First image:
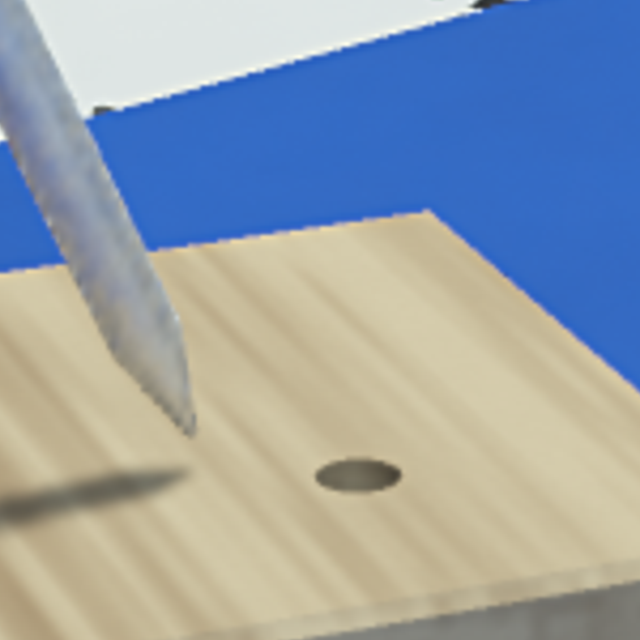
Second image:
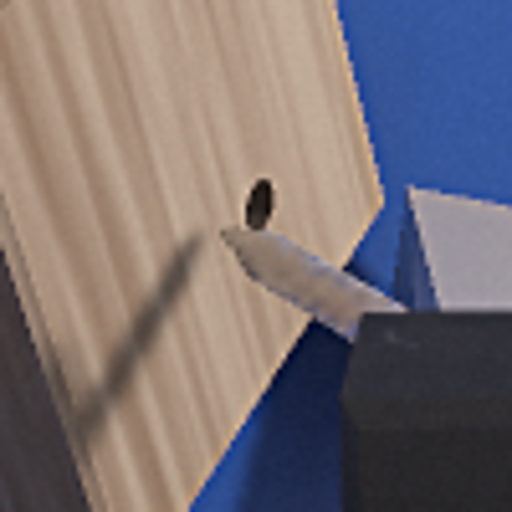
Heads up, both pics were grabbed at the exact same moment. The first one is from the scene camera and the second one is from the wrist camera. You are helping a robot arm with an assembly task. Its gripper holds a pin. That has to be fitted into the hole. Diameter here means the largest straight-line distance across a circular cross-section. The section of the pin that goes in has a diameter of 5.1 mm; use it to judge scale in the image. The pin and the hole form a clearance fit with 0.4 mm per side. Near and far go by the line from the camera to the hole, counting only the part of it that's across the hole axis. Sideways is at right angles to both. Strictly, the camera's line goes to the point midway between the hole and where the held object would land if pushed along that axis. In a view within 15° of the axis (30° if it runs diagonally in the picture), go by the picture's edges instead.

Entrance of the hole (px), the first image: (358, 475)
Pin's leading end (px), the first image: (193, 435)
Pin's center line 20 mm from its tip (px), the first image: (71, 185)
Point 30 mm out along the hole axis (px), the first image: (349, 48)
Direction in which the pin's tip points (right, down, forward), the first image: [0.39, 0.80, 0.45]
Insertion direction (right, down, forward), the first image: [0.02, 0.91, 0.41]
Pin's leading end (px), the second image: (222, 231)
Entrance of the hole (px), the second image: (259, 206)
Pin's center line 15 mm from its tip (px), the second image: (307, 281)
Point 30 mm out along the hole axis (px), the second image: (496, 243)
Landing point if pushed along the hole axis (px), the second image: (204, 228)
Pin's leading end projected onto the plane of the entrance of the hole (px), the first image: (194, 468)

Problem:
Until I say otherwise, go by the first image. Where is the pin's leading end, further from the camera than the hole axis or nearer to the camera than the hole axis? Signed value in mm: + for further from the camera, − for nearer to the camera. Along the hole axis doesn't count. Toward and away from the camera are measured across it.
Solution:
2.1

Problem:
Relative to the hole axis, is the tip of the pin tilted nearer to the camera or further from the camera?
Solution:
Further

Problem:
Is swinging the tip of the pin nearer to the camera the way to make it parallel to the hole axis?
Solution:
Yes

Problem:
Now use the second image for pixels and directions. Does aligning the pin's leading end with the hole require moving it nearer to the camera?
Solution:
No

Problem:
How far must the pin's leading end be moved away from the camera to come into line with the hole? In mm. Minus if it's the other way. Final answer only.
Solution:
10.8
